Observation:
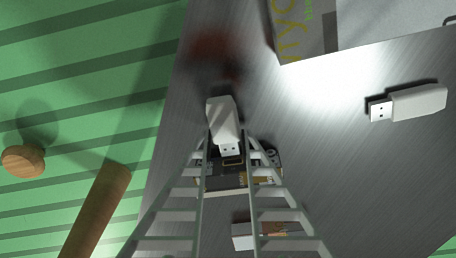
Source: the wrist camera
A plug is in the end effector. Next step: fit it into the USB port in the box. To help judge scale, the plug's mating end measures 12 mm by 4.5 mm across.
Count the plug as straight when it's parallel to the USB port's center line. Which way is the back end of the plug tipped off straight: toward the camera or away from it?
The back end is tipped toward the camera.

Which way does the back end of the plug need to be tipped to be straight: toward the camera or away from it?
The back end needs to be tipped away from the camera.

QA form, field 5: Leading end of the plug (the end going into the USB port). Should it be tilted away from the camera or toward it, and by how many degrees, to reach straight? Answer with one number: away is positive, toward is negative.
-2.5°
